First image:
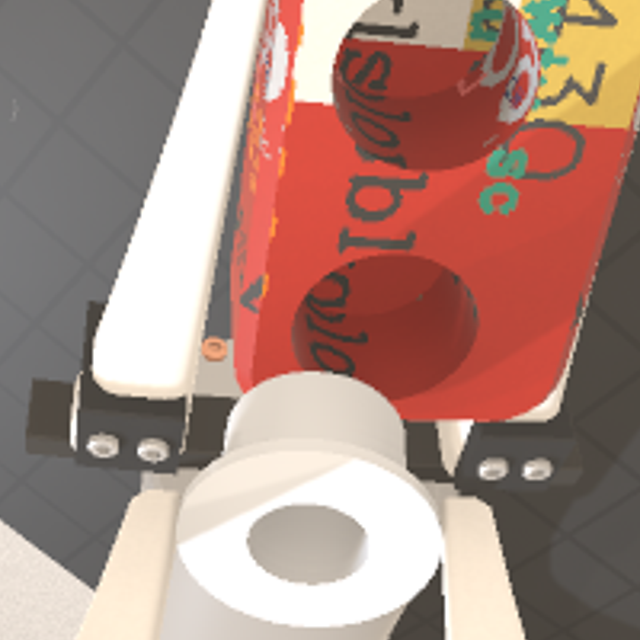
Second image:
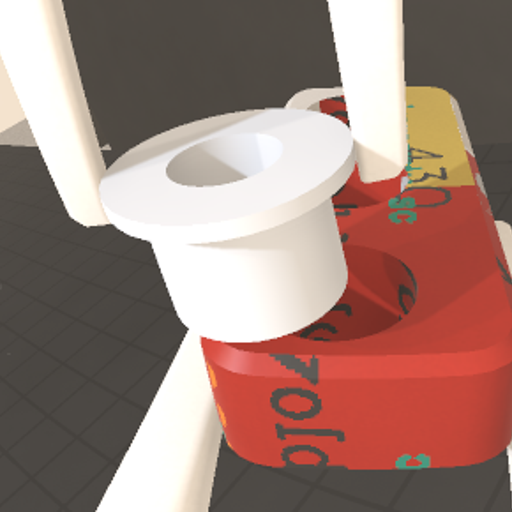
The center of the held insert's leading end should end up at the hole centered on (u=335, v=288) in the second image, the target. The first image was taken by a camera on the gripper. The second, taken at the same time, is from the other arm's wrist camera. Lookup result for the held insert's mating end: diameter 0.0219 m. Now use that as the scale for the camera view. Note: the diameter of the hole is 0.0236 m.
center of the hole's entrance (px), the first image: (385, 331)
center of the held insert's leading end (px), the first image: (315, 439)
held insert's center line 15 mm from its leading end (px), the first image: (309, 527)
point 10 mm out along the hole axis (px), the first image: (397, 383)
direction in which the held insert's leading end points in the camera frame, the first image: [0.00, -0.41, 0.91]
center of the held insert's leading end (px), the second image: (260, 285)
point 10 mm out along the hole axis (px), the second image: (331, 230)
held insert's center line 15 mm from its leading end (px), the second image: (230, 180)
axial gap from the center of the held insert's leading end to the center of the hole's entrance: 9 mm
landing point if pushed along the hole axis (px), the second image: (267, 335)
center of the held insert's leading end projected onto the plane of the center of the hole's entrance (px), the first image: (309, 394)
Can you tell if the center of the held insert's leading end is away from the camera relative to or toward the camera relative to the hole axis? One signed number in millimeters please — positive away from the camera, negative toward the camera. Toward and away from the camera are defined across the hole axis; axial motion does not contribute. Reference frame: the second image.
-9
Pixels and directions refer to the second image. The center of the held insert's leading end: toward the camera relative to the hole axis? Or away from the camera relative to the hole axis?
toward
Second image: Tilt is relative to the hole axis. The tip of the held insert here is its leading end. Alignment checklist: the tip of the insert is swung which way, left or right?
right
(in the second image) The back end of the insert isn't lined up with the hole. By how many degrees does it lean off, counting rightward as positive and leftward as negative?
-8°
